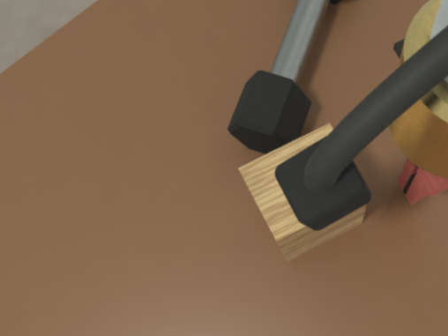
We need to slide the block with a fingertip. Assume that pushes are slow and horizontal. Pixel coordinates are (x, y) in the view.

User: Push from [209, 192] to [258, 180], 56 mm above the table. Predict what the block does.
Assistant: It slides, and turns clockwise by about 5° (seen from above).
